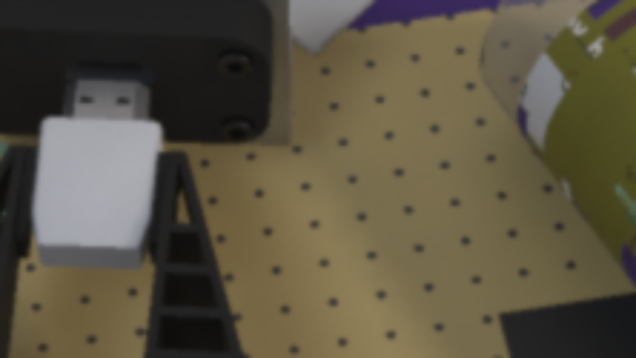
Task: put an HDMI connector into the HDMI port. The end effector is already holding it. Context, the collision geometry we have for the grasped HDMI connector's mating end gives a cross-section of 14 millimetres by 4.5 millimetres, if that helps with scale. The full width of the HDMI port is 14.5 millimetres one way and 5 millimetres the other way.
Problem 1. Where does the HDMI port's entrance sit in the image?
(110, 72)

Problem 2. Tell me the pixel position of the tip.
(108, 87)

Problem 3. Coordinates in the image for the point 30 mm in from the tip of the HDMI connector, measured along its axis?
(91, 239)

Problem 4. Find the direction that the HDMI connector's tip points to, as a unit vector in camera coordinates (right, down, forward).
[0.06, -0.87, 0.49]

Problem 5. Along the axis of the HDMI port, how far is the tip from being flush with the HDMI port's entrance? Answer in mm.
3 mm

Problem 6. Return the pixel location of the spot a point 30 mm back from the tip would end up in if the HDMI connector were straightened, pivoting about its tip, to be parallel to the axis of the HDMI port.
(90, 233)

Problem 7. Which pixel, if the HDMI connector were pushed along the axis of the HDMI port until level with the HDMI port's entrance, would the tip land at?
(109, 75)

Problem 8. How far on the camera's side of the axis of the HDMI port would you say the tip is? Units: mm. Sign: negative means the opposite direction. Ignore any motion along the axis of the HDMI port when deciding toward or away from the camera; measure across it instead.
-1

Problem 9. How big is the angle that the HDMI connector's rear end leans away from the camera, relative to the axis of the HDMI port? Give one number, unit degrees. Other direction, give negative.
3

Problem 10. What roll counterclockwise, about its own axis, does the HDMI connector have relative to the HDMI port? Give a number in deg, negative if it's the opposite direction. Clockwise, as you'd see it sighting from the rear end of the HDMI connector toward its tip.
0
